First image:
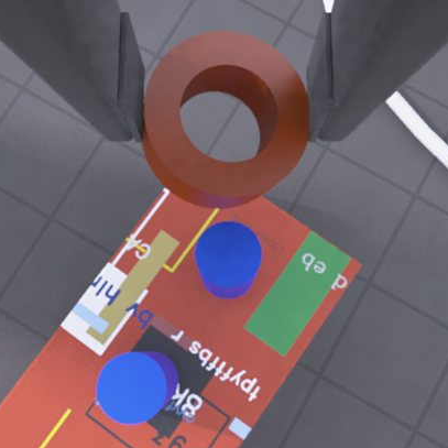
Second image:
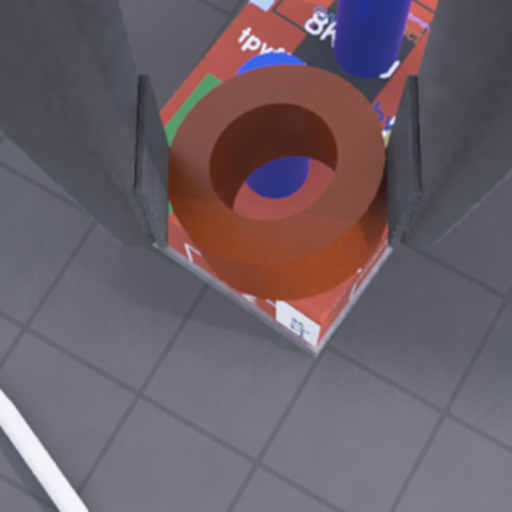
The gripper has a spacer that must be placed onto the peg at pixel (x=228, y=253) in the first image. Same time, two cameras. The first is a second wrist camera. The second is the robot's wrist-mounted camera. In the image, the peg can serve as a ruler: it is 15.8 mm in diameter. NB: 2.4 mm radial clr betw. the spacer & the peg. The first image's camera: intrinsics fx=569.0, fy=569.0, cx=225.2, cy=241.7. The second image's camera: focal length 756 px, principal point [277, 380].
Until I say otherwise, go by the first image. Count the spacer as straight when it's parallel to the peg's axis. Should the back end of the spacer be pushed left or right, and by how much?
Left, 11°
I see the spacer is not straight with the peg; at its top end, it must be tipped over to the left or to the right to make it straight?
It must be tipped to the left.
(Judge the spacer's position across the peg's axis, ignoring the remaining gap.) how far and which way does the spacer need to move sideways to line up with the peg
2 mm right
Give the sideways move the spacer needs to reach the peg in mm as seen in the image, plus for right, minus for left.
+2 mm
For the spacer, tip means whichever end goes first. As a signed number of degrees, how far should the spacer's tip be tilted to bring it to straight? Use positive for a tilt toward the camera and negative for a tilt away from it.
+5°
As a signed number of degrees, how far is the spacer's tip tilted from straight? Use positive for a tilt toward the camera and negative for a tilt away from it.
-5°
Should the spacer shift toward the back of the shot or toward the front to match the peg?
Toward the front
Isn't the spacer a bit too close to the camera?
No
